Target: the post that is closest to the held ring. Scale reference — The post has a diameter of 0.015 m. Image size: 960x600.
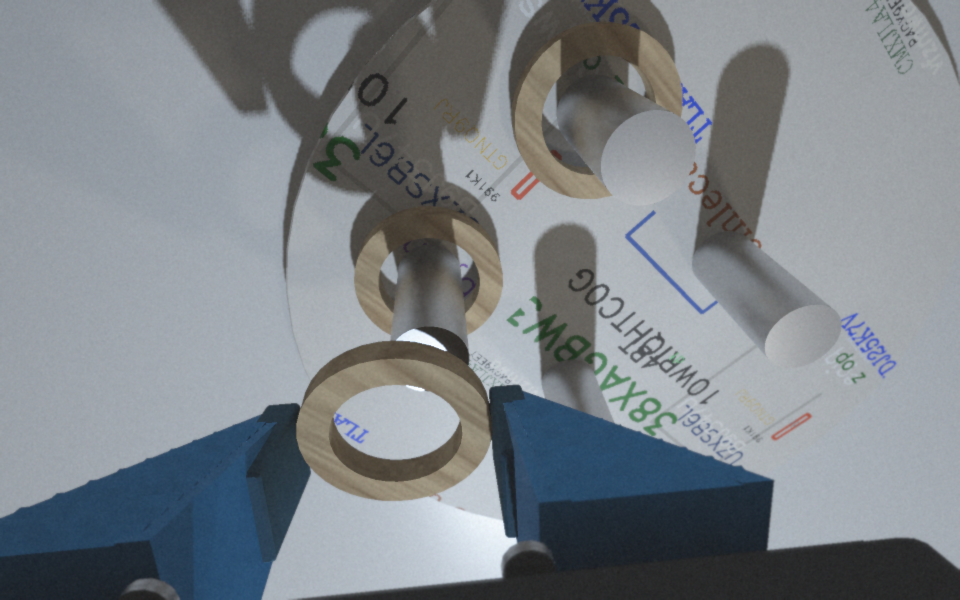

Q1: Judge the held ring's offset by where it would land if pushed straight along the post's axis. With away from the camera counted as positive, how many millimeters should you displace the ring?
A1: -9.5 mm
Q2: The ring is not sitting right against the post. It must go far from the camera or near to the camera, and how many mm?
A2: Near to the camera, by 9.5 mm.
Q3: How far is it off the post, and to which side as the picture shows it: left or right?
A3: 5.3 mm to the left
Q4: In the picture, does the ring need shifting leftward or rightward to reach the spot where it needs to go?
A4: It needs shifting rightward.
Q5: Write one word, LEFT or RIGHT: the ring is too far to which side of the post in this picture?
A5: LEFT
